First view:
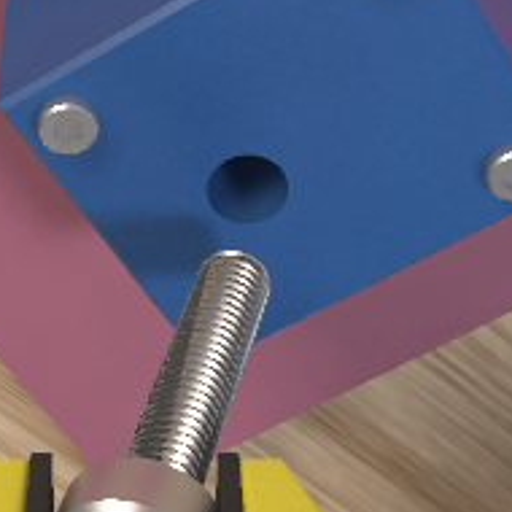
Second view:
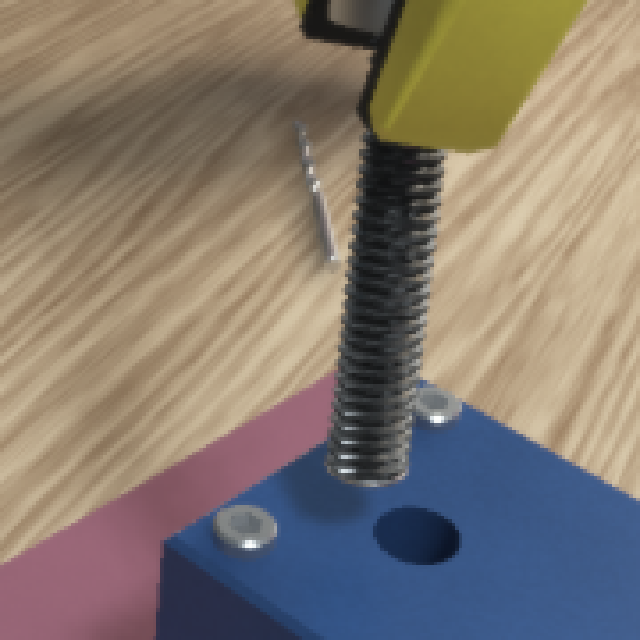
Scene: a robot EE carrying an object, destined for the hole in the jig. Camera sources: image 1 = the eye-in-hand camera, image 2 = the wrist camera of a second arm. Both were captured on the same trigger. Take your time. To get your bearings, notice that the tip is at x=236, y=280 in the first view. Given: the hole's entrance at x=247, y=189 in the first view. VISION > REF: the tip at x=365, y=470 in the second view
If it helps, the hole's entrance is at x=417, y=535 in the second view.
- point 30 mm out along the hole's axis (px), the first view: x=255, y=364
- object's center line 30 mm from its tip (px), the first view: x=172, y=448
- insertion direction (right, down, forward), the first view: [0.01, -0.65, 0.76]
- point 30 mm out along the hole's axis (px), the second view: x=468, y=272
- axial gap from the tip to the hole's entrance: 7.9 mm
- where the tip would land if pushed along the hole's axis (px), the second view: x=355, y=534
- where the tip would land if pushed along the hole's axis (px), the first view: x=234, y=237
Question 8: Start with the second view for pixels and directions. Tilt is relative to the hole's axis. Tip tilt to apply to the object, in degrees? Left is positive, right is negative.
+2.7°
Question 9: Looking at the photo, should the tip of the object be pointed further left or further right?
It should be pointed further left.
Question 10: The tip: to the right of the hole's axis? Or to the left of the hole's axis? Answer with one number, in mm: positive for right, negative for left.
-6.0
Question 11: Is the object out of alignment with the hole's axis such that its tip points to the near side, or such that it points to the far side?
near side
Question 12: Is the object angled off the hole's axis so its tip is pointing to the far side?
no
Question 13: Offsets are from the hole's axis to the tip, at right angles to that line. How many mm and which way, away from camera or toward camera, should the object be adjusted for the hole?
1.5 mm away from the camera.
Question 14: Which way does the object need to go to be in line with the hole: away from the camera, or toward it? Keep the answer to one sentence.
It needs to go away from the camera.
